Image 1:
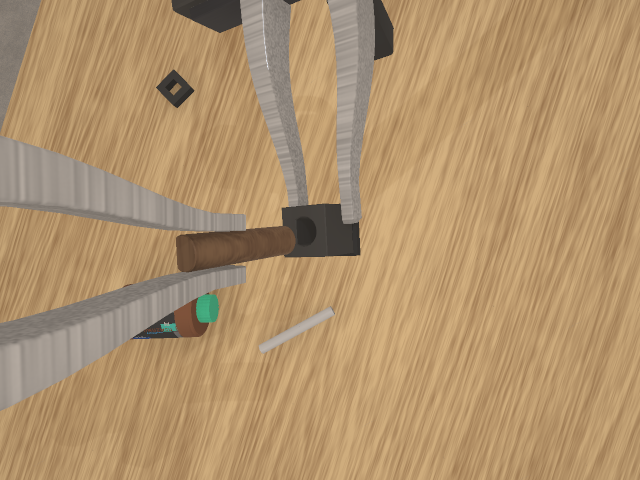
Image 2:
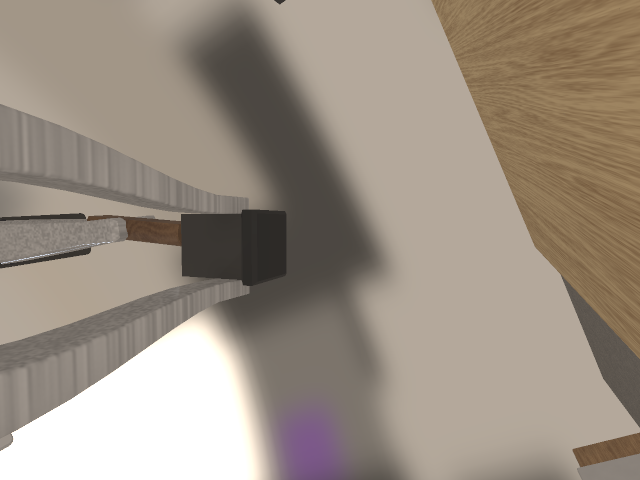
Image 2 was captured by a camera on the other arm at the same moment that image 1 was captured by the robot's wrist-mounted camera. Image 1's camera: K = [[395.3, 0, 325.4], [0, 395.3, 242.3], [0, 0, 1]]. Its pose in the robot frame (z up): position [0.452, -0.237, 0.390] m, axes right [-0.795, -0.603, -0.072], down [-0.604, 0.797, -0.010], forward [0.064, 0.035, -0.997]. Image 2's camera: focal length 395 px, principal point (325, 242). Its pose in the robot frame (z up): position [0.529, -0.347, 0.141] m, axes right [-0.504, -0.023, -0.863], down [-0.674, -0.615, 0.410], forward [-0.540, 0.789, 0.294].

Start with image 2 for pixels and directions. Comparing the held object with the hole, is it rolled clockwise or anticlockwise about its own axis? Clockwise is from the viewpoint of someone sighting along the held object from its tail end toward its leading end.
clockwise
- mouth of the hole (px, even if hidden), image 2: (200, 243)
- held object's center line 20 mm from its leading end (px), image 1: (250, 244)
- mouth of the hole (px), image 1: (303, 231)
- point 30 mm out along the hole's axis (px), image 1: (257, 233)
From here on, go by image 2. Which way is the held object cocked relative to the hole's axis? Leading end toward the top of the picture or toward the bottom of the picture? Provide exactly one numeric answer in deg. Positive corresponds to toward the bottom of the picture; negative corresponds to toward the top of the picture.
+4
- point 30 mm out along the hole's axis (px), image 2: (137, 241)
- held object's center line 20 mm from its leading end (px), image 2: (149, 228)
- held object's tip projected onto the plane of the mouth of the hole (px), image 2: (205, 232)
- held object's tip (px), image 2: (188, 231)
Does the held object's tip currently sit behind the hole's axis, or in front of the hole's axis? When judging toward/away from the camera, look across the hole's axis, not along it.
behind
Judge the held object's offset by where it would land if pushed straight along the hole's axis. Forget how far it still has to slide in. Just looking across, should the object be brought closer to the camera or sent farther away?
closer
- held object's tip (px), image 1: (284, 240)
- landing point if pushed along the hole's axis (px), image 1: (295, 239)
